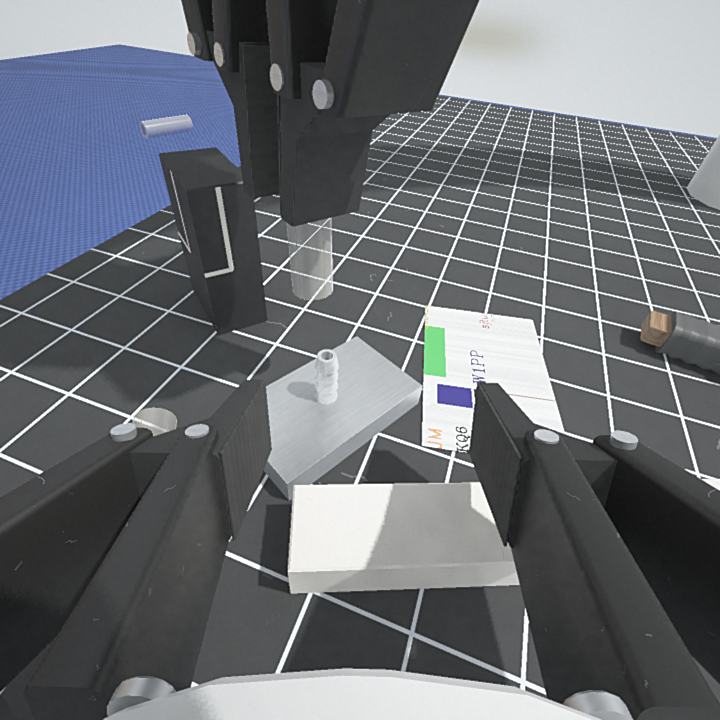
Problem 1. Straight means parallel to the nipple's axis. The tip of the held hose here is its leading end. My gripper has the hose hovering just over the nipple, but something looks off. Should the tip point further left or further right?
Further left.

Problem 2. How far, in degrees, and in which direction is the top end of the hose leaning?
2.3° to the left

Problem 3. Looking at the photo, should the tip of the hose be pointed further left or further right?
It should be pointed further left.

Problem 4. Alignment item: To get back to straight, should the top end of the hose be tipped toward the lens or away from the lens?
The top end should be tipped 5.6° toward the lens.

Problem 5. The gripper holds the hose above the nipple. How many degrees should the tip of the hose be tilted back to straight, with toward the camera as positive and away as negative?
-5.6°

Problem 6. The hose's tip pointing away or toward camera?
toward

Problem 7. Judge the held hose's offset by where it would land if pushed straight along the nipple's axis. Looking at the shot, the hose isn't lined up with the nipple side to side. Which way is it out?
Left

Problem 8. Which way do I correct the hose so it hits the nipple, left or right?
right

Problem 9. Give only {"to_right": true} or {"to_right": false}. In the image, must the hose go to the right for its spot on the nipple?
{"to_right": true}

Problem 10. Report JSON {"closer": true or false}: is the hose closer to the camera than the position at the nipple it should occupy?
{"closer": false}
